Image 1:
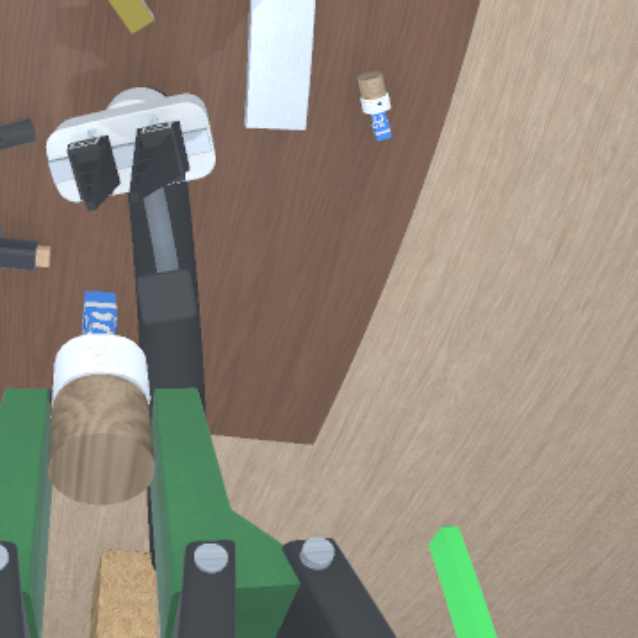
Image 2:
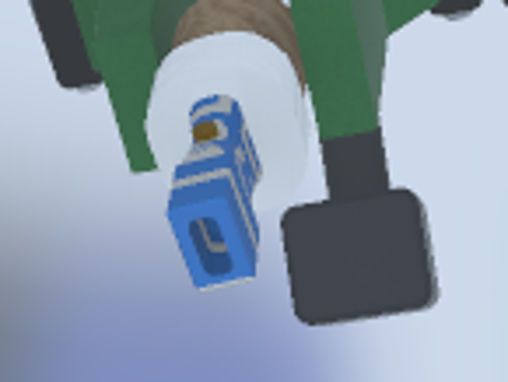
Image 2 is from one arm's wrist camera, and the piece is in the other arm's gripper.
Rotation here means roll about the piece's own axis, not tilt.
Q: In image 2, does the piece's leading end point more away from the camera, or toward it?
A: Toward
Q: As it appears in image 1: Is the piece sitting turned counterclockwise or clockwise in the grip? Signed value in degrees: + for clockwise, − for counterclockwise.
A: 5
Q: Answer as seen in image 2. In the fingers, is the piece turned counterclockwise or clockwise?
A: Counterclockwise
